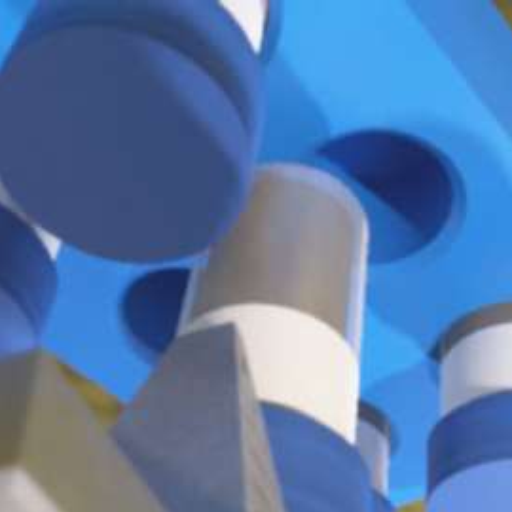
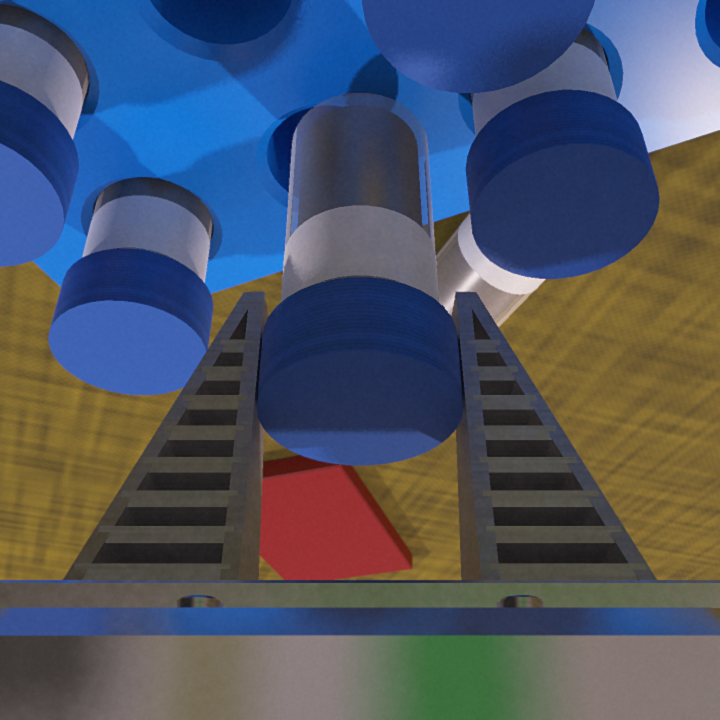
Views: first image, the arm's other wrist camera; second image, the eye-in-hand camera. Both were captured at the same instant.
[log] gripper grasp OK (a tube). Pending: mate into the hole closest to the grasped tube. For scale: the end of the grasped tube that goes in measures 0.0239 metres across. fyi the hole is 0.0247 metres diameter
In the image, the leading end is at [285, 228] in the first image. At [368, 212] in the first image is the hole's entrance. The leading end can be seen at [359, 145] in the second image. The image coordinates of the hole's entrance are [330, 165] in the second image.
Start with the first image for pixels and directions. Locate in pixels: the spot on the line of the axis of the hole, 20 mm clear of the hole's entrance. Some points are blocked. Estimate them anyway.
[362, 306]

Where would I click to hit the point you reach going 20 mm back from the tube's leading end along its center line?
[270, 327]

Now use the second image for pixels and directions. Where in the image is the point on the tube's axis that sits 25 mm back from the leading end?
[359, 248]

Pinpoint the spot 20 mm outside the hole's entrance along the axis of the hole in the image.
[328, 240]

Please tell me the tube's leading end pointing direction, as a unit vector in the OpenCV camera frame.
[0.00, -0.80, 0.60]

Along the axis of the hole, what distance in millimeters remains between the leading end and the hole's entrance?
7.2 mm

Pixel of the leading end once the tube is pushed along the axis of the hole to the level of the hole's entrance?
[359, 119]

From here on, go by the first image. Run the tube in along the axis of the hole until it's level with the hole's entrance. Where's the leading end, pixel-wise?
[290, 197]

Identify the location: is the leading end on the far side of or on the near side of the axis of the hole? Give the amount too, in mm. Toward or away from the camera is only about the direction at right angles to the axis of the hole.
Near side, 1.7 mm

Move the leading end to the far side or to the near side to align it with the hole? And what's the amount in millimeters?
Far side, 1.7 mm

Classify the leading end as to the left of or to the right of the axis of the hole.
Left

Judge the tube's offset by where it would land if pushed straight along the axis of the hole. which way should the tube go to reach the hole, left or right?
right

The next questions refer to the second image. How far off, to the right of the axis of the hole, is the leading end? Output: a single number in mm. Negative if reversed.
+5.3

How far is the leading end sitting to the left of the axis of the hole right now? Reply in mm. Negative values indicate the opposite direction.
-5.3
